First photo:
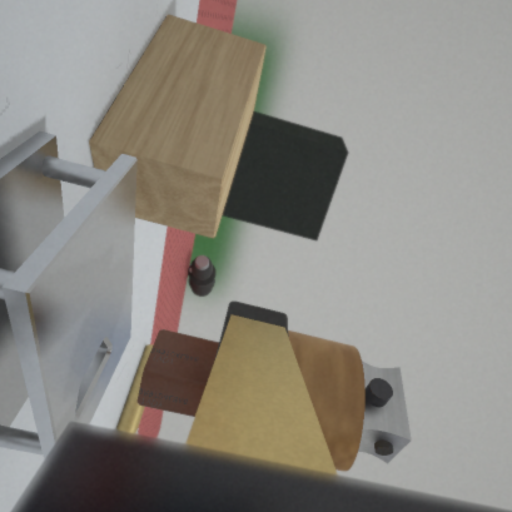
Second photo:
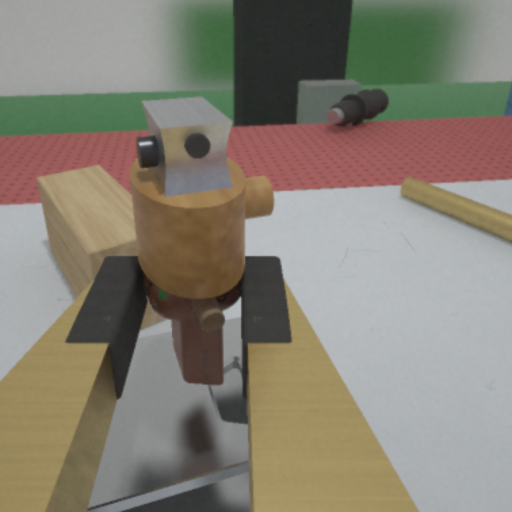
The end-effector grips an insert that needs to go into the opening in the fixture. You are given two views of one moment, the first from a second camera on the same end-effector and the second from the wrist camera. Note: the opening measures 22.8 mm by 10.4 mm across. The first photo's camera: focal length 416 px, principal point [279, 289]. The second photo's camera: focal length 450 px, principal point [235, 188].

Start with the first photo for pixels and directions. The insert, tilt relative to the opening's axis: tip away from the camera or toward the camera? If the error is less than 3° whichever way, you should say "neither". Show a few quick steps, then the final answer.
Tip at [150, 359]
50 mm back along its center line: [336, 400]
If it were straight, that would be at [336, 400]
The difference has a component of 0.0 px away from the camera
At about 1.11 px/mm, that's 0.0 / 1.11 = 0.0 mm
Its tail end leans asin(0.0 / 50) = 0° that way
Final answer: neither
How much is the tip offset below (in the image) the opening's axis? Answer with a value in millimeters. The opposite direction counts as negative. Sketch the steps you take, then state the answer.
Tip at [150, 359], opening at [94, 372]
Gap along the axis ≈ 14.3 mm
Pushed straight in, it lands at [94, 346]
Its miss has a component of 24.9 px up in the image
Scale that way ≈ 4.01 px/mm
Offset = 24.9 / 4.01 = 6.2 mm
Final answer: -6.2
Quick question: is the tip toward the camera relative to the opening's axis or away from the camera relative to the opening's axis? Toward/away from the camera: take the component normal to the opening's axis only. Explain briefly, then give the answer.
The first photo: tip at [150, 359], opening at [94, 372]
The second photo: tip at [195, 359], opening at [232, 391]
Let g be the gap along the axis, d the offset away from the first photo's camera, and s the offset downward in the first photo
s ≈ -6.2 mm
In the first photo it looks 11.9 mm out along the axis: 0.97 g + 0.24 d + 0.01 s = 11.9
In the second photo it looks -9.8 mm across the axis (right is positive): 0.62 d + 0.78 s = -9.8
Solving: g = 14.3 mm, d = -8.0 mm
Final answer: toward
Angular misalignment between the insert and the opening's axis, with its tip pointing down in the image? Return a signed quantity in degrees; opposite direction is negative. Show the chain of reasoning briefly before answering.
Tip at [150, 359]
50 mm back along its center line: [336, 400]
If it were straight, that would be at [336, 400]
The difference has a component of 0.0 px down in the image
At about 3.82 px/mm, that's 0.0 / 3.82 = 0.0 mm
Its tail end leans asin(0.0 / 50) = 0° that way
Final answer: 0
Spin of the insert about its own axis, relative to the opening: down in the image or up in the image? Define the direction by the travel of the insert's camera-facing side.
down
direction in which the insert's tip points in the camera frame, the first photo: [-0.96, -0.24, -0.11]
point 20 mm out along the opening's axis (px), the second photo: [232, 336]
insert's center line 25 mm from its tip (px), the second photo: [191, 280]
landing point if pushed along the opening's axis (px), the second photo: [197, 398]
